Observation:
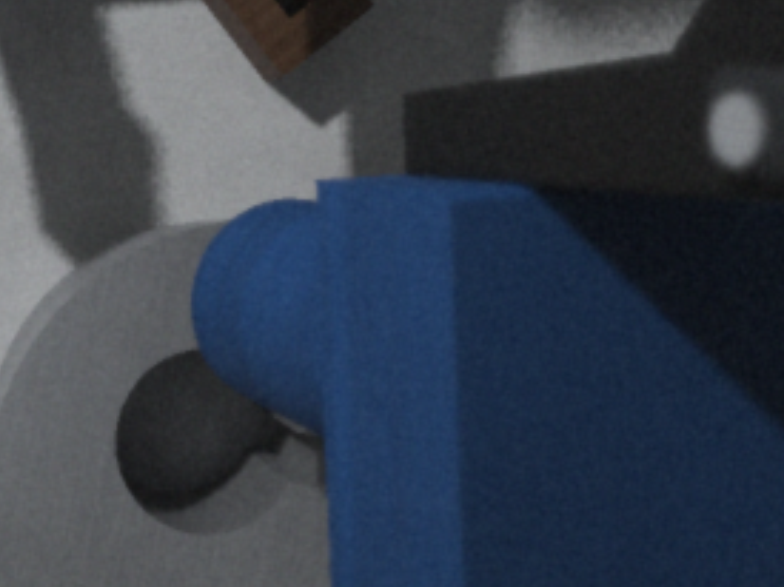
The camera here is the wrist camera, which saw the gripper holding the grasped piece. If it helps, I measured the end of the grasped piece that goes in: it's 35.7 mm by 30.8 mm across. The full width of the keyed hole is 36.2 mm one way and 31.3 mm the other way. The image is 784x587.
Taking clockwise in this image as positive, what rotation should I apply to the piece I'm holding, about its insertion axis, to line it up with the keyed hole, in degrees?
+15°
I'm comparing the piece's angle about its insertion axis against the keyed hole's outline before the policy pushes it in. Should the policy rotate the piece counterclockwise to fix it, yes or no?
No.
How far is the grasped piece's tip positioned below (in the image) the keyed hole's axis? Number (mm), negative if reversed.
-24.9
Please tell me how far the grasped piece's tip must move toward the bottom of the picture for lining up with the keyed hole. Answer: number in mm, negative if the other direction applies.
24.9
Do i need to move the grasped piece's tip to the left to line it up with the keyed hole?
yes
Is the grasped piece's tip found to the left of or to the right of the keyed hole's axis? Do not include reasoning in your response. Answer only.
right
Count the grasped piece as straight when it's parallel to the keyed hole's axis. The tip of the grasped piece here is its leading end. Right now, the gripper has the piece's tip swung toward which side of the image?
Left
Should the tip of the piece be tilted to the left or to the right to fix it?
The tip should be tilted to the right.
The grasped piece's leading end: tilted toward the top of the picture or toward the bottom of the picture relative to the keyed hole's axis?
up
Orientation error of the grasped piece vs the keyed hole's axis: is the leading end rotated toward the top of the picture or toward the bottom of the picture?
up
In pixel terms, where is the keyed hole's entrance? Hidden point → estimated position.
(207, 441)
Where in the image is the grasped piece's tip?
(288, 301)
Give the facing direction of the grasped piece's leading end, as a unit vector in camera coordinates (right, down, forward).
[-0.27, -0.02, 0.96]
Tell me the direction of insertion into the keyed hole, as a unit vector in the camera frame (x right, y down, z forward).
[-0.10, 0.05, 0.99]
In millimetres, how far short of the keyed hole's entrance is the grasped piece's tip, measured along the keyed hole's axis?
Hard to tell when looking along the axis: roughly 13 to 38 mm. A side view would settle it.
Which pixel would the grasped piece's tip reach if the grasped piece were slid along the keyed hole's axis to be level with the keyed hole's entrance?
(249, 292)
